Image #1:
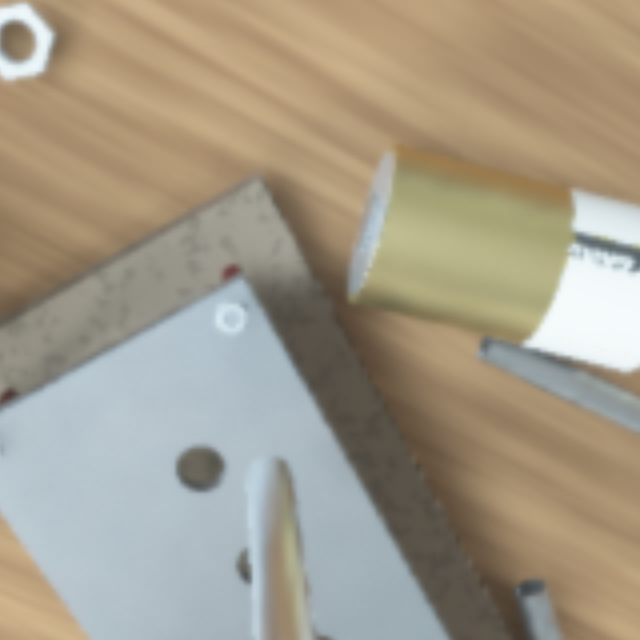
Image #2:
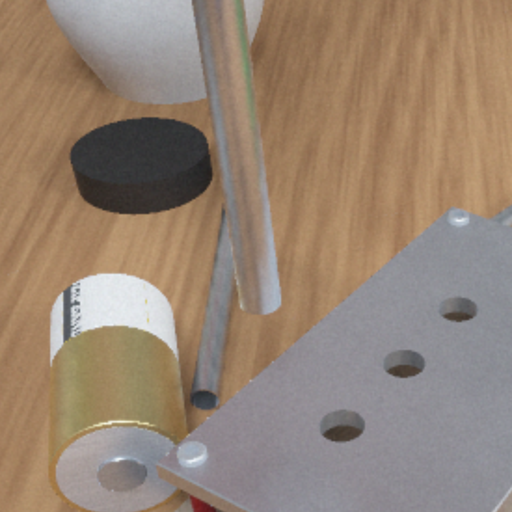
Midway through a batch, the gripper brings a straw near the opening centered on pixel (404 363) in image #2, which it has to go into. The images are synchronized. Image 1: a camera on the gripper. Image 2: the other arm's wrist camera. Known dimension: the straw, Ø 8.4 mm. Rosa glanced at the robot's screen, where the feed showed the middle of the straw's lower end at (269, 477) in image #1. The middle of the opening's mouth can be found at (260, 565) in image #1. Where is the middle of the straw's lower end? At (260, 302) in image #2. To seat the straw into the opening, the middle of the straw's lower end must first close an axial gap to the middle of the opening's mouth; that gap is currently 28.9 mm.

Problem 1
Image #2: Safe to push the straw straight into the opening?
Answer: Not yet. Shift the straw 30.3 mm to the right and 11.4 mm further from the camera. Then push it straight in.
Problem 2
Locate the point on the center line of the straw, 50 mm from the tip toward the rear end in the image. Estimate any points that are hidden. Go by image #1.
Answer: (283, 617)
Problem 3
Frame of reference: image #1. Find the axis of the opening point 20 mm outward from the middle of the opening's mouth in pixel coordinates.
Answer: (262, 612)
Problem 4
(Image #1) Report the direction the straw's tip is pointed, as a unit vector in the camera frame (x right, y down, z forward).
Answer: [-0.02, -0.43, 0.90]
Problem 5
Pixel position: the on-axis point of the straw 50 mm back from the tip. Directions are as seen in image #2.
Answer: (227, 67)
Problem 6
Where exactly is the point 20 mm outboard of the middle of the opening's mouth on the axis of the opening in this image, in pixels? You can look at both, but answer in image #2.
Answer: (403, 295)
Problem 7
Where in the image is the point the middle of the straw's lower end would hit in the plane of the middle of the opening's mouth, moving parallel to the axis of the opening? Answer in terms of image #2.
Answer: (274, 405)
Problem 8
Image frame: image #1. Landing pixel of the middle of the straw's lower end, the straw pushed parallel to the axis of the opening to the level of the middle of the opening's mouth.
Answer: (266, 420)
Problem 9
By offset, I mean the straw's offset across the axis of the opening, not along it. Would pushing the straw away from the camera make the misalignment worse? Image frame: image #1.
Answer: No
